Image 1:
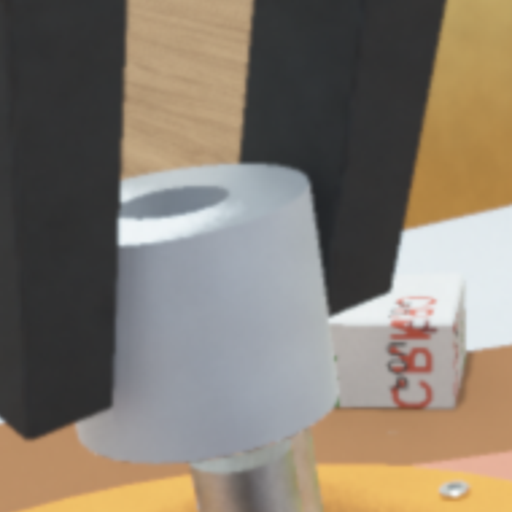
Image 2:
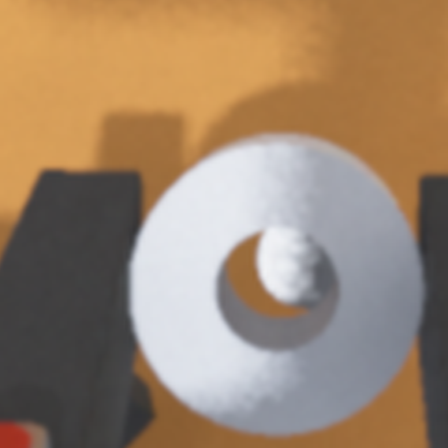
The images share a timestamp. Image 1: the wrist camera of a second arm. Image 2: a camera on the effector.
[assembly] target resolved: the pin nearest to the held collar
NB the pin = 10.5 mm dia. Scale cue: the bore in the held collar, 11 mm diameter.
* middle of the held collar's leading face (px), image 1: (208, 412)
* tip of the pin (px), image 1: (239, 450)
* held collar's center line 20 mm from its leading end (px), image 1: (172, 210)
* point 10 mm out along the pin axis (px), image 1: (222, 355)
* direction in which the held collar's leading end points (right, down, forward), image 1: [0.14, 0.88, 0.46]
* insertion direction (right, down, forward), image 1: [0.14, 0.88, 0.46]
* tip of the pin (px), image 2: (310, 258)
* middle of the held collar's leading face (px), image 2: (281, 263)
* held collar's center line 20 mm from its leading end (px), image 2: (277, 289)
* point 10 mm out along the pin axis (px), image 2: (309, 270)
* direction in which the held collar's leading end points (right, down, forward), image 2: [0.01, -0.07, 1.00]
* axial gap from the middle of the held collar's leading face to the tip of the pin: 5.1 mm
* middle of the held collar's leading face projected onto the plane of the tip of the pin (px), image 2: (282, 257)
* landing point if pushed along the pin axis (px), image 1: (217, 460)
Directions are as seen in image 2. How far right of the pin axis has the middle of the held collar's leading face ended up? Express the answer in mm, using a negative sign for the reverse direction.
-2.8
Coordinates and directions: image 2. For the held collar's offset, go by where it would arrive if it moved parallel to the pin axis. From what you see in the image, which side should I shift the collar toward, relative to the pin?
The right
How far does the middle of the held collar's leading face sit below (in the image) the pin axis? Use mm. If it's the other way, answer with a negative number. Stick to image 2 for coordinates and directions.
-0.1
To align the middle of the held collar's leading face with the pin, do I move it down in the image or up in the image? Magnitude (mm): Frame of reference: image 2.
down, 0.1 mm
